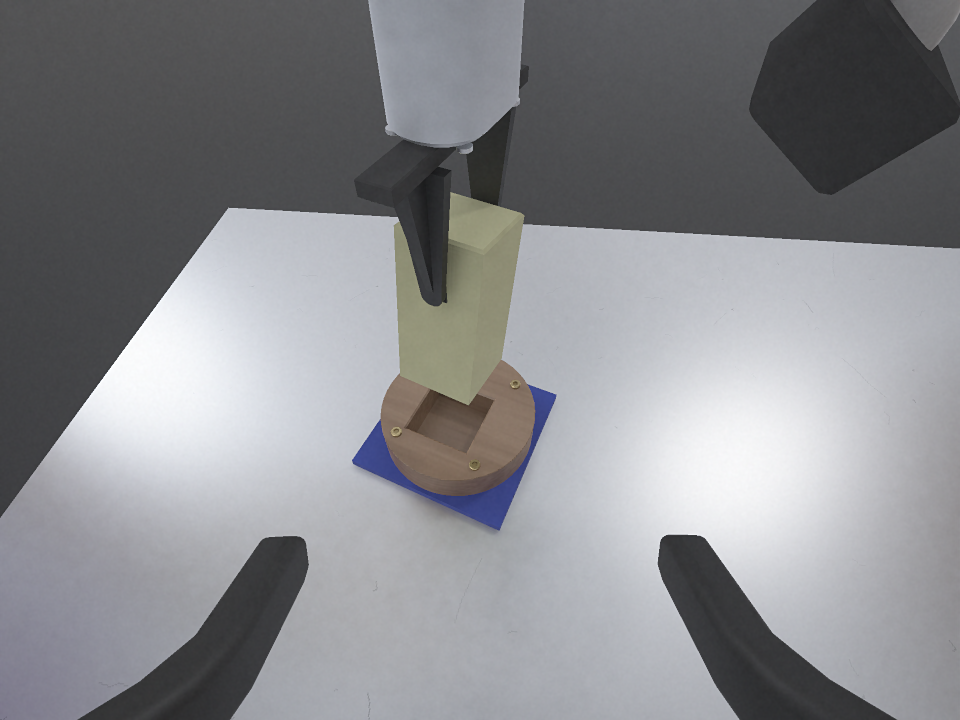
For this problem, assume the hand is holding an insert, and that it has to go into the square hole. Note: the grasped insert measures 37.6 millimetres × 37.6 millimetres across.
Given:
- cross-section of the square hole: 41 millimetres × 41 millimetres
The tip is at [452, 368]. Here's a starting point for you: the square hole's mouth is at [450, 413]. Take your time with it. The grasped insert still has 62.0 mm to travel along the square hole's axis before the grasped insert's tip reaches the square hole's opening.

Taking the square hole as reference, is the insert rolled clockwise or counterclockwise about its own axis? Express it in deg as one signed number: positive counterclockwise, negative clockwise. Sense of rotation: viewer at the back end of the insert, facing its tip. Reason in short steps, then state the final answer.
Across its tip, its midline runs from [422, 356] to [483, 381]
Matched to the square hole, that would run from [421, 356] to [484, 380]
So it's rolled about 2° clockwise
So: -2
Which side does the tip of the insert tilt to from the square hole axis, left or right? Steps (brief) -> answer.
Tip at [452, 368]
50 mm back along its center line: [457, 285]
If it were straight, that would be at [446, 296]
The difference has a component of 11.9 px right
At about 2.35 px/mm, that's 11.9 / 2.35 = 5.1 mm
Its back end leans asin(5.1 / 50) = 6° that way, so its tip points left
So: Left
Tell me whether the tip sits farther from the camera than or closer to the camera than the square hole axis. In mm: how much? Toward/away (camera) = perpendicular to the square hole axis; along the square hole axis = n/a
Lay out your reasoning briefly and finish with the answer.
Tip at [452, 368], square hole at [450, 413]
Gap along the axis ≈ 62.0 mm
Pushed straight in, it lands at [457, 430]
Its miss has a component of 18.0 px closer to the camera
Scale that way ≈ 1.4 px/mm
Offset = 18.0 / 1.4 = 12.9 mm
So: 12.9 mm closer
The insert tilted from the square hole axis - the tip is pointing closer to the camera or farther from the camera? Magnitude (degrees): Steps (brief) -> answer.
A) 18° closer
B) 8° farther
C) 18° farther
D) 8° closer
If it were straight, the insert would be seen about 38° from end-on
It's seen about 46° from end-on
Its back end leans 46 - 38 = 8° farther from the camera, so its tip points closer to the camera
So: D
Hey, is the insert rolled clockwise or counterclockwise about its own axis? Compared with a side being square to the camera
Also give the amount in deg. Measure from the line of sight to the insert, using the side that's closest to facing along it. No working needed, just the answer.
26° clockwise
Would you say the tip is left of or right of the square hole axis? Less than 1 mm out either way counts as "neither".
Right
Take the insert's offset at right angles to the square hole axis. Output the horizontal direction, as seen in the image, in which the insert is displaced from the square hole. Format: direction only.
right
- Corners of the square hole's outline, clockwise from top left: [437, 377], [494, 399], [466, 452], [405, 427]
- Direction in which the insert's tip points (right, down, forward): [-0.09, 0.73, 0.68]
